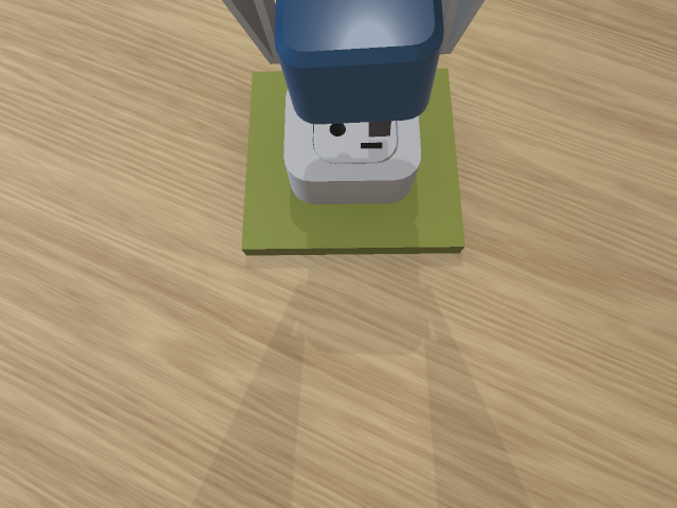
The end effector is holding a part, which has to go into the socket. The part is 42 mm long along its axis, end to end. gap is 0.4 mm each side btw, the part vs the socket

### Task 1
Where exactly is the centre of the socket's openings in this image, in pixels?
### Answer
[355, 128]
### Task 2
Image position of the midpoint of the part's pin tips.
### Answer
[361, 116]
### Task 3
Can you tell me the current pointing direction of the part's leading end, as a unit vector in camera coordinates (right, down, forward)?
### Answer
[0.08, 0.24, 0.97]
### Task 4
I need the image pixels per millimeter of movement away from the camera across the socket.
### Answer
2.6
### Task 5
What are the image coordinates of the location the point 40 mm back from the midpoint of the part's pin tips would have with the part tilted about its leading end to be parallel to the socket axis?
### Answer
[367, 4]
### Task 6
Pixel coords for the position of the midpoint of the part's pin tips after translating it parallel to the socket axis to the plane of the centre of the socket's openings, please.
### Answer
[360, 138]
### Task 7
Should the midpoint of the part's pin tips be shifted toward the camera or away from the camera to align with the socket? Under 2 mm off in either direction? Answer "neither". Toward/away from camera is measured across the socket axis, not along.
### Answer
away
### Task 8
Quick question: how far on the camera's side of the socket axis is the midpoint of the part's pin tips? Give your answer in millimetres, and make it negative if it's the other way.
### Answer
4
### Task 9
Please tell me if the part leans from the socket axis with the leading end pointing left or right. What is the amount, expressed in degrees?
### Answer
right, 3°
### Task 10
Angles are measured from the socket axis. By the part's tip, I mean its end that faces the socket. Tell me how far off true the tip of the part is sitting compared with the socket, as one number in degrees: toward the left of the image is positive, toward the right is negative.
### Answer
-3°
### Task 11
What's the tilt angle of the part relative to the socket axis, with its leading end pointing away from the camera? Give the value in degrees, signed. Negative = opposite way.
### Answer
3
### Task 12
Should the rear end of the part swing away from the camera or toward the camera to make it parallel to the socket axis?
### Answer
away
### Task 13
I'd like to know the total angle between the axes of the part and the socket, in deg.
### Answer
4°
